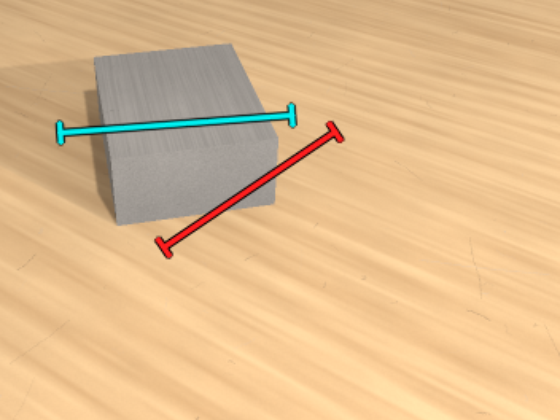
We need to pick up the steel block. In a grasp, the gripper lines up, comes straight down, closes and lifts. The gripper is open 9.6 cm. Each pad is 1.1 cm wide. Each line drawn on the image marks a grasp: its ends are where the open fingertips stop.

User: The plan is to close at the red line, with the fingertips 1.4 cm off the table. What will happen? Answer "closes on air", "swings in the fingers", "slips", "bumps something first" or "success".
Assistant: slips
